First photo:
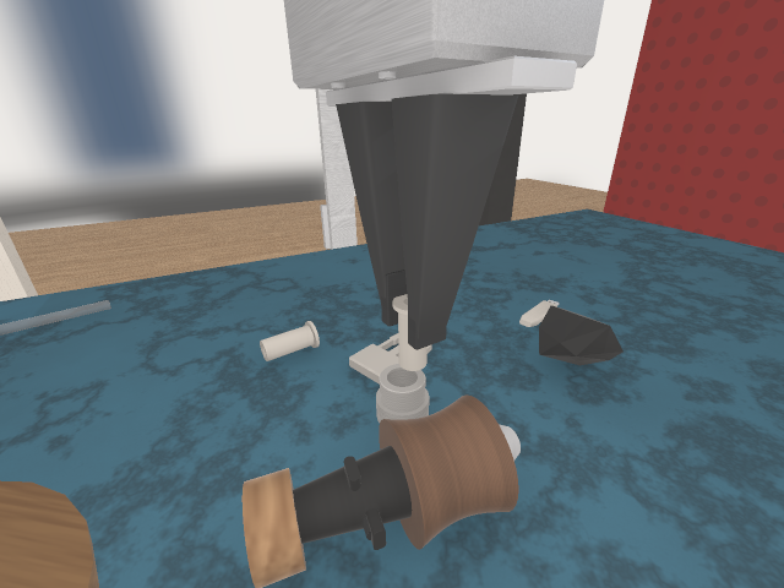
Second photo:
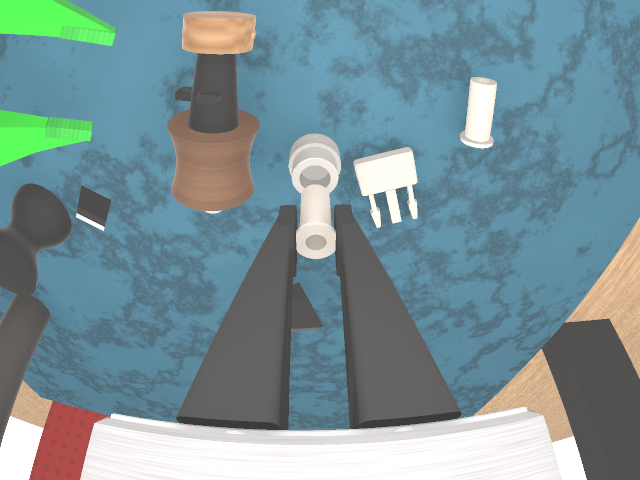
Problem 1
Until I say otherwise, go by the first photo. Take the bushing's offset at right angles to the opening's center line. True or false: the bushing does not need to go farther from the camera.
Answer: True
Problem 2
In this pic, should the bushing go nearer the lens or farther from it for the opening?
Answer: Nearer
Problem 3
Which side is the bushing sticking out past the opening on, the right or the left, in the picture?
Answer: right
